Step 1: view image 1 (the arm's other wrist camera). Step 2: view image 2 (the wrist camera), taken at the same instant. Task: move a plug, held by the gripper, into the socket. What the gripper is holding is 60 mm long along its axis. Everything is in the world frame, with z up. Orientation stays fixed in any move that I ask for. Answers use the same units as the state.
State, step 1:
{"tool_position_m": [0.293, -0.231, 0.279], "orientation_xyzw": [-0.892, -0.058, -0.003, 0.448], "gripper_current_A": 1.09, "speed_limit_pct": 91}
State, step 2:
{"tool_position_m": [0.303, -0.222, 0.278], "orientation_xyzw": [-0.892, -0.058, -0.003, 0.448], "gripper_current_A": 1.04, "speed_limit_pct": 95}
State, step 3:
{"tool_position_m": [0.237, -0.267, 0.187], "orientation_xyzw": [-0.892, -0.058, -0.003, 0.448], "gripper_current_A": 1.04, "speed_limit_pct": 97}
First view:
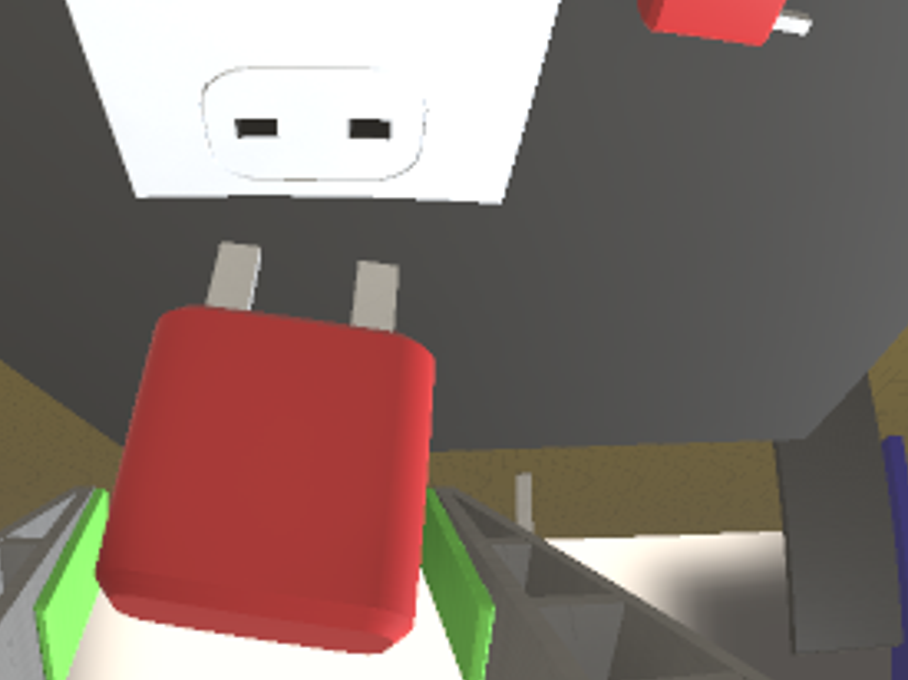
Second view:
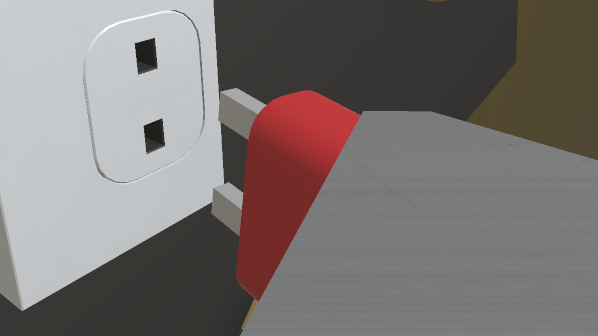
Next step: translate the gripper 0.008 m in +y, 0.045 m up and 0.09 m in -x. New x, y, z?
[0.147, -0.259, 0.232]
